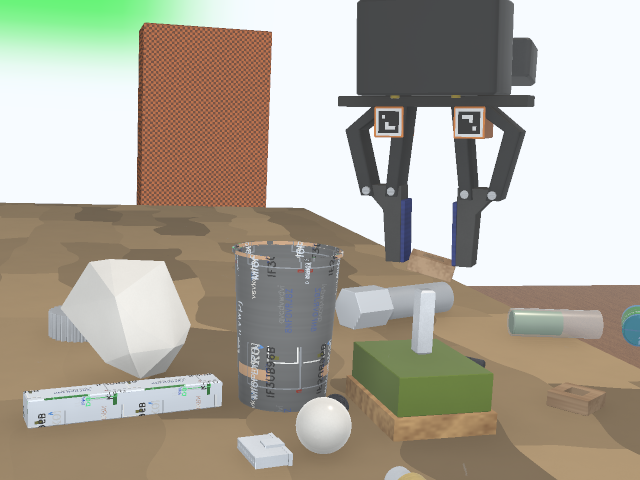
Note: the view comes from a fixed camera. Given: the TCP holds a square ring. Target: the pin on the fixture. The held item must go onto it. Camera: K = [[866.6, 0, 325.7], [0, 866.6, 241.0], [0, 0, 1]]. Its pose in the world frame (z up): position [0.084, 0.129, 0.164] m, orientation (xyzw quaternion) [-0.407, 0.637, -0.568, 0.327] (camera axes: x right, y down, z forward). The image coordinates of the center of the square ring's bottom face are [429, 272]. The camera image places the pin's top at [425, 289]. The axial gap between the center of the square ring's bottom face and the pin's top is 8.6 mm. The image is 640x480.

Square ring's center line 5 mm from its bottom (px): [431, 264]
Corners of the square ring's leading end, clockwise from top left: [409, 262], [451, 275], [450, 282], [405, 269]
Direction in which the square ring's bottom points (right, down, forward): [-0.26, 0.95, 0.16]
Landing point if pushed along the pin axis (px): [428, 287]

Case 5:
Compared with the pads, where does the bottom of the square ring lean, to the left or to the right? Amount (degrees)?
Left, 14°

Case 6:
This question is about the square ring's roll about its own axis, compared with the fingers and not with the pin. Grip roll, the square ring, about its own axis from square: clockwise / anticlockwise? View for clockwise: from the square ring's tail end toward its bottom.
Anticlockwise

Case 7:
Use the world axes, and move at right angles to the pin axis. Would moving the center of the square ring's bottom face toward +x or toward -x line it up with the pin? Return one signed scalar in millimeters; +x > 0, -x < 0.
-4.8

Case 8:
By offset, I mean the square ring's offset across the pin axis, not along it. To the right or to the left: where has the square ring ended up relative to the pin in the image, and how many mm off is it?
To the right, 1.7 mm

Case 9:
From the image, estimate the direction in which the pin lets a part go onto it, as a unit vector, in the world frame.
[0.00, 0.00, -1.00]

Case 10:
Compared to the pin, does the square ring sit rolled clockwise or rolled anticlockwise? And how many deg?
Clockwise, 27°

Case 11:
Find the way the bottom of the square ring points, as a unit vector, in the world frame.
[0.12, 0.19, -0.98]

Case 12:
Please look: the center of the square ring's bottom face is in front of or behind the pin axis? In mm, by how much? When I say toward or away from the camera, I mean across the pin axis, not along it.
Unclear from this view: probably between 1.0 mm in front and 12.0 mm behind. A closer look or another angle would help.
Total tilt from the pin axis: 13°
